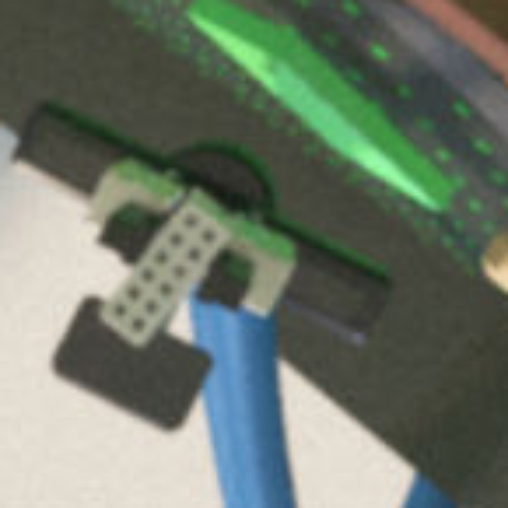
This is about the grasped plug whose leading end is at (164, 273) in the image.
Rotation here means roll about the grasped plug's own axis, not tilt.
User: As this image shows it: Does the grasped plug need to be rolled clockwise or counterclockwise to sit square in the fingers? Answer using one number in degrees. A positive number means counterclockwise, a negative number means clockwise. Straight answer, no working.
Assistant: 12
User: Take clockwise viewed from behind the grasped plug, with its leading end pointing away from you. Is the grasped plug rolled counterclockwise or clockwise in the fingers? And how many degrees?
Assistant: counterclockwise, 12 degrees
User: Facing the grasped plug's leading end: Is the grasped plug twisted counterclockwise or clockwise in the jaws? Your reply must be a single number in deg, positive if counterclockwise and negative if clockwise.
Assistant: -12
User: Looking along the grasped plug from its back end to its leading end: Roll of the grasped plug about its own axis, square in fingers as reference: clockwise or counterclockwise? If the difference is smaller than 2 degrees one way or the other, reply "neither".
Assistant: counterclockwise
